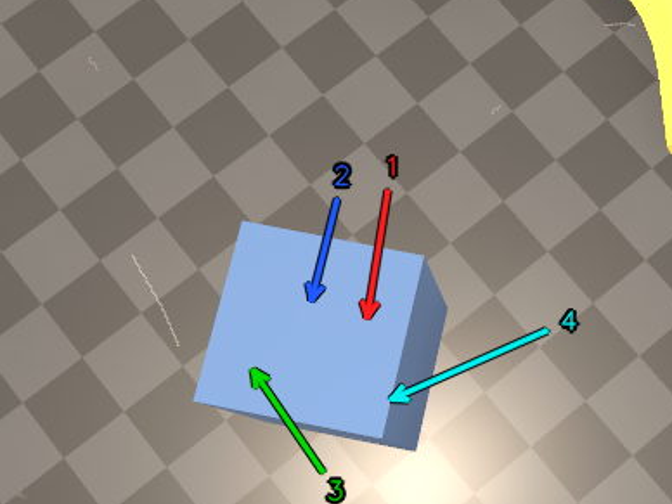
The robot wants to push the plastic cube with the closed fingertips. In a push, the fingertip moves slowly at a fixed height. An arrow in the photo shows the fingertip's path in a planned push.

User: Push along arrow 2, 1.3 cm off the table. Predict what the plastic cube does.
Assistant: It slides, and turns counterclockwise by about 20° (seen from above).
